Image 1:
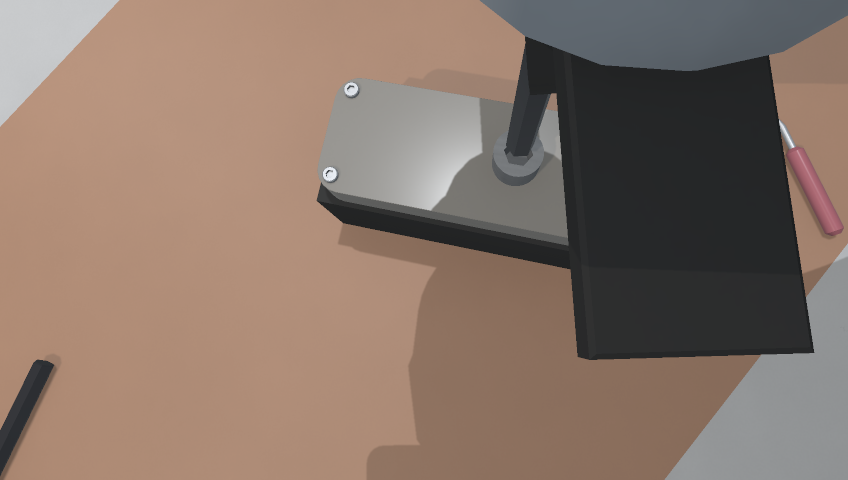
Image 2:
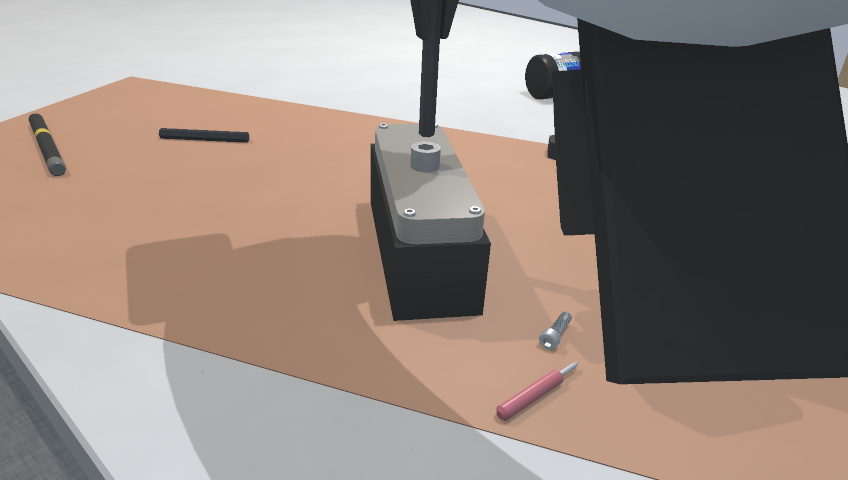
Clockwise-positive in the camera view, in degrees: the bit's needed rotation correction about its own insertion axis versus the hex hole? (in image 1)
14°
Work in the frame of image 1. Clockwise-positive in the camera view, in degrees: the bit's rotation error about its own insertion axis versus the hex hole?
-14°
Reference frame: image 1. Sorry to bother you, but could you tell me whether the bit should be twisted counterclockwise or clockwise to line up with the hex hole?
Clockwise
